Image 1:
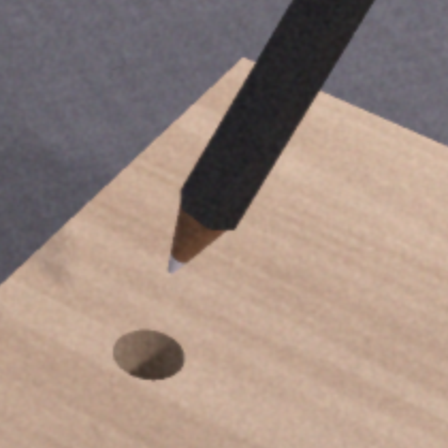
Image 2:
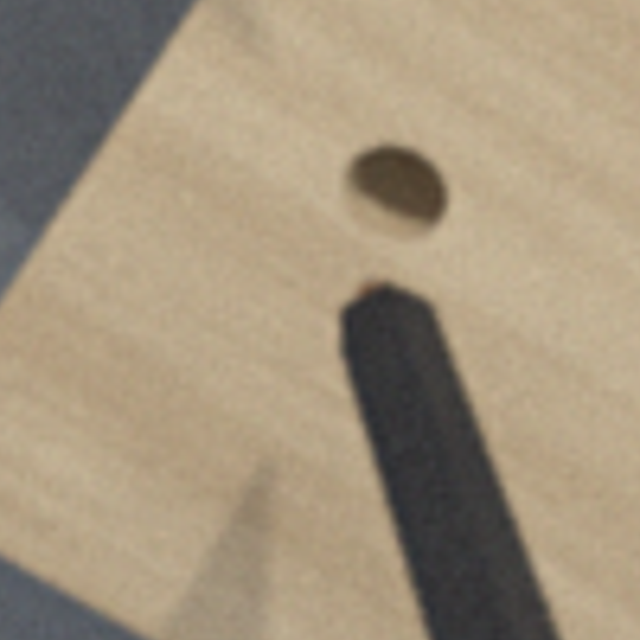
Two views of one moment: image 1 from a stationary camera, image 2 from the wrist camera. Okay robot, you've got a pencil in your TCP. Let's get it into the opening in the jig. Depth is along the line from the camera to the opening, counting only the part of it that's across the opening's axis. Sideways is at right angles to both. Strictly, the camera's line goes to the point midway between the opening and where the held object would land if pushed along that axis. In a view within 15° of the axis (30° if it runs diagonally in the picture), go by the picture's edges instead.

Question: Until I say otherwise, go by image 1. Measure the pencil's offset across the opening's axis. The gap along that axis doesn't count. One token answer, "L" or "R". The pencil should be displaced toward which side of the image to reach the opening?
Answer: L
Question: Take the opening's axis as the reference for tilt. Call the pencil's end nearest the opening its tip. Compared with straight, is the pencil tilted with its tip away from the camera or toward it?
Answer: It's tilted with its tip toward the camera.
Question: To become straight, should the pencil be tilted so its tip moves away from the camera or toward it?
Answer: It should be tilted so its tip moves away from the camera.
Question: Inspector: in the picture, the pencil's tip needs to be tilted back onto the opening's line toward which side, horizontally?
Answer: Right
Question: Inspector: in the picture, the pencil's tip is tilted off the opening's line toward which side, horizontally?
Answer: Left
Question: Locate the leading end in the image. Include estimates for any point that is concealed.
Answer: (170, 271)
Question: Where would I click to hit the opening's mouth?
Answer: (148, 354)
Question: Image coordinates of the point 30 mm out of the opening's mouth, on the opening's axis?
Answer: (177, 147)
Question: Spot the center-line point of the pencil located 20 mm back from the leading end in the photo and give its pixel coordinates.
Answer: (253, 132)
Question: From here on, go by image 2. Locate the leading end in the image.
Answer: (369, 279)
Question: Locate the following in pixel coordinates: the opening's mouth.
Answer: (394, 193)
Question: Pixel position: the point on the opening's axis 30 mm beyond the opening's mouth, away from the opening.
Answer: (296, 391)
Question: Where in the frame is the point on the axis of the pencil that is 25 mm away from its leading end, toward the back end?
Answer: (419, 424)
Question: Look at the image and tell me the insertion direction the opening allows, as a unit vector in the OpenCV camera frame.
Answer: [0.03, -0.44, 0.90]
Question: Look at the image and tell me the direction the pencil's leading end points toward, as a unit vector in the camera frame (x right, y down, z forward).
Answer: [-0.33, -0.35, 0.88]
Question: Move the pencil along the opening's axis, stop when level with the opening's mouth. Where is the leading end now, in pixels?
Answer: (408, 199)
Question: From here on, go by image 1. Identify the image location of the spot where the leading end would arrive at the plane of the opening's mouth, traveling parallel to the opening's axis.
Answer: (158, 358)
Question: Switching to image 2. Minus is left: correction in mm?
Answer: -1 mm
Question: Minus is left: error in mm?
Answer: 1 mm
